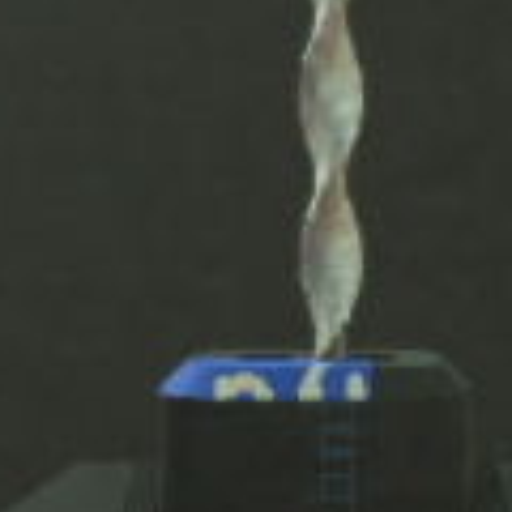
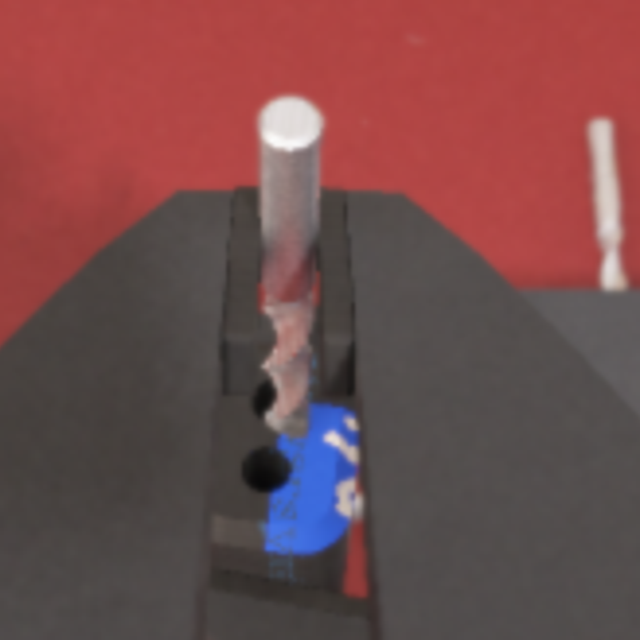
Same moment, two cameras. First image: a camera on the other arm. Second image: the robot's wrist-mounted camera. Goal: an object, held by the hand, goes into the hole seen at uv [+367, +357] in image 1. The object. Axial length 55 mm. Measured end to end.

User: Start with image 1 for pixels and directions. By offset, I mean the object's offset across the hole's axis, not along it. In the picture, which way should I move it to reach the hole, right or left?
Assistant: right

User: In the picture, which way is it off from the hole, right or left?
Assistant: left

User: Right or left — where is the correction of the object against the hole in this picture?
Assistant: Right

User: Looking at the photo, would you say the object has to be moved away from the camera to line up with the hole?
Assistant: Yes

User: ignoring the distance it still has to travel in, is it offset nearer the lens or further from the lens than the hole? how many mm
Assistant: nearer the lens, 1.6 mm

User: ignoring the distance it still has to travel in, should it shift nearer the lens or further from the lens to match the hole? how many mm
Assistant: further from the lens, 1.6 mm
